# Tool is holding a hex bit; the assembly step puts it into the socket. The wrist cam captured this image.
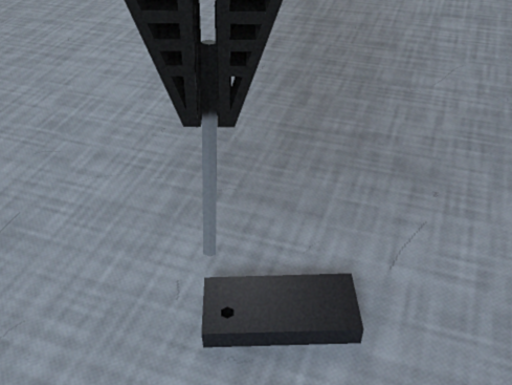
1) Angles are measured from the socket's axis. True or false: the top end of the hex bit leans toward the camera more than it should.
False

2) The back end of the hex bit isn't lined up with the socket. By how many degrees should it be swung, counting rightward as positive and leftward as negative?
-4°

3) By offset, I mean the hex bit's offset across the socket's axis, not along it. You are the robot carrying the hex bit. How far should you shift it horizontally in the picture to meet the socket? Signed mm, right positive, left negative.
+3.4 mm
